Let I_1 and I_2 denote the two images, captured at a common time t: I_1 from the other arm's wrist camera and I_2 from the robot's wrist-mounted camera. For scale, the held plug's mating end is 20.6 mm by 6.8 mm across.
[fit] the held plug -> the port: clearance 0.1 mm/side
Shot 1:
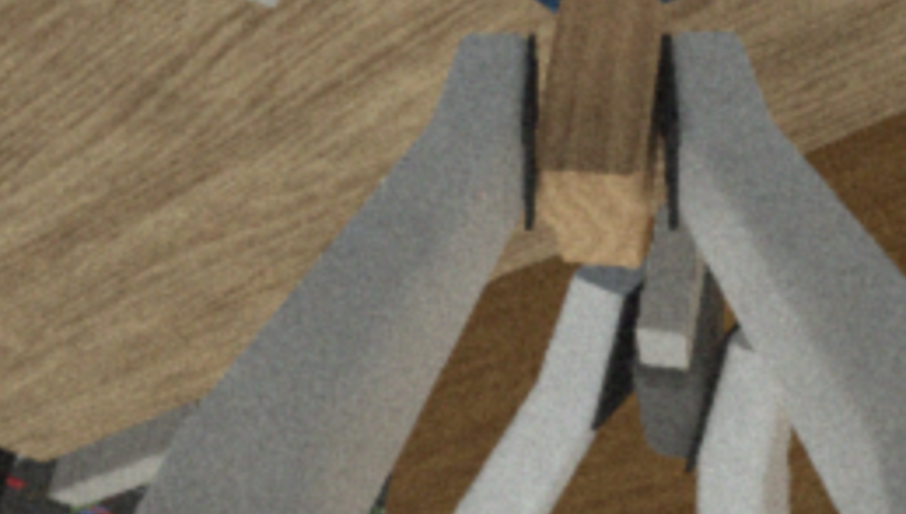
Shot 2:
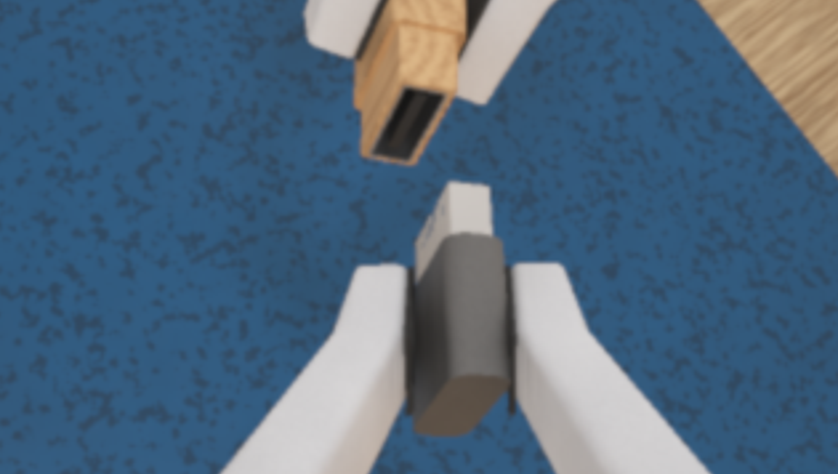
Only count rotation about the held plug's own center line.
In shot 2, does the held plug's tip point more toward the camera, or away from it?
Away
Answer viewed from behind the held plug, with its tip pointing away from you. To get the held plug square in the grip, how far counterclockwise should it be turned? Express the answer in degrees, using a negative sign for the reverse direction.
17
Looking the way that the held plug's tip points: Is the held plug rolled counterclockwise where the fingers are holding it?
No
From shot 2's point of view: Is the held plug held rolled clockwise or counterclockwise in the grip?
Clockwise
